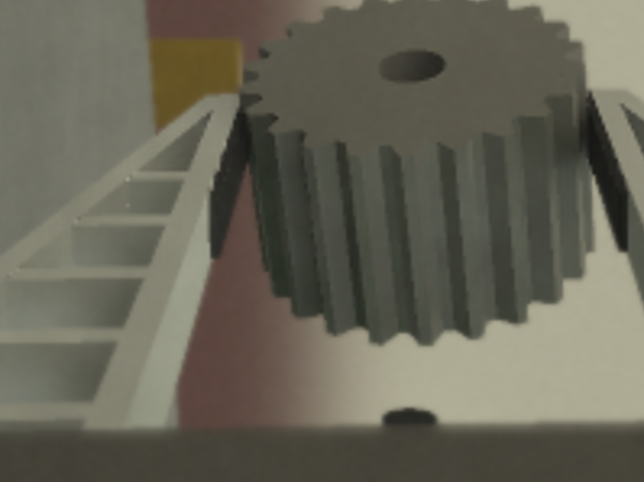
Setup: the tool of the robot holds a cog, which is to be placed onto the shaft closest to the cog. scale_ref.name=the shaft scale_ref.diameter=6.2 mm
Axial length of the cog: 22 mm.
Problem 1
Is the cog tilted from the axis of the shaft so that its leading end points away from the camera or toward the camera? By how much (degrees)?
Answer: away, 15°
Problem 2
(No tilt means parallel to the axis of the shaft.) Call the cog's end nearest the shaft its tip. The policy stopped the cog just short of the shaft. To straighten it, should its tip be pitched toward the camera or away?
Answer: Its tip should be pitched toward the camera.
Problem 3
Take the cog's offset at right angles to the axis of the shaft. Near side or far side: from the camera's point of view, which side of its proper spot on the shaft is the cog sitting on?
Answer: Far side
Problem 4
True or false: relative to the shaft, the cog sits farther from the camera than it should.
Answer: True
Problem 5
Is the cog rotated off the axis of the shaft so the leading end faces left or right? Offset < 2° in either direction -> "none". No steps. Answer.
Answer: right
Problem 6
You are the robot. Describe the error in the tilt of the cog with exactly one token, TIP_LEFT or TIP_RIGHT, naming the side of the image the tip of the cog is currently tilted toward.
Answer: TIP_RIGHT
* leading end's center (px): [428, 245]
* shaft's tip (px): [410, 419]
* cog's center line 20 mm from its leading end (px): [413, 83]
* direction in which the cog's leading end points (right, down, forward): [0.08, 0.90, 0.43]
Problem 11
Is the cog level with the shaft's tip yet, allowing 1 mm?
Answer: no
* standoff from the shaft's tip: 18.5 mm
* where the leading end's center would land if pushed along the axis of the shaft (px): [426, 406]
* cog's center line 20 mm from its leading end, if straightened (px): [432, 64]
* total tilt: 16°
